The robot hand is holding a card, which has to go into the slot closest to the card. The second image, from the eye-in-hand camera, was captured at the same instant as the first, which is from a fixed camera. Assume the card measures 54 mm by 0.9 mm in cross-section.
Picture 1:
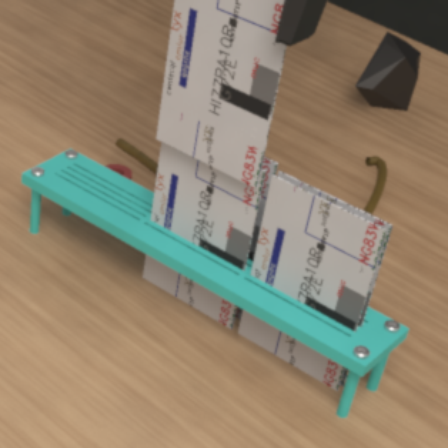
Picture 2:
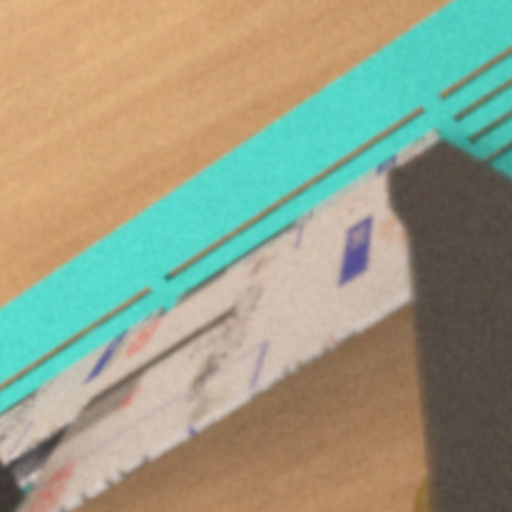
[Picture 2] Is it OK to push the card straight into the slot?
Yes. It's lined up and straight, so push it straight in.
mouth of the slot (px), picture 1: [190, 248]
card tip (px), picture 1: [205, 163]
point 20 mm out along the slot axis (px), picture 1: [196, 211]
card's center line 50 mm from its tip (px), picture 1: [223, 55]
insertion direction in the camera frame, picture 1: [-0.05, 0.76, 0.65]
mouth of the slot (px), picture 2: [290, 196]
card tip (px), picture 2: [269, 249]
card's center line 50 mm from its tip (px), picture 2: [237, 333]
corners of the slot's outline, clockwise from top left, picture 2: [166, 273], [417, 108], [422, 115], [171, 280]
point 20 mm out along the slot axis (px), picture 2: [282, 218]
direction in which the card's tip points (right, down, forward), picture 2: [0.23, -0.23, 0.95]
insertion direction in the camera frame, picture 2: [0.23, -0.24, 0.94]
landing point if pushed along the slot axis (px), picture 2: [290, 197]
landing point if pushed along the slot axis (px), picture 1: [190, 248]
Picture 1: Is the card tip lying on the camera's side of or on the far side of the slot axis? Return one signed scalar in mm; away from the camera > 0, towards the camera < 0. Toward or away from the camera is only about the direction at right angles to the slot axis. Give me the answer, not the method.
0
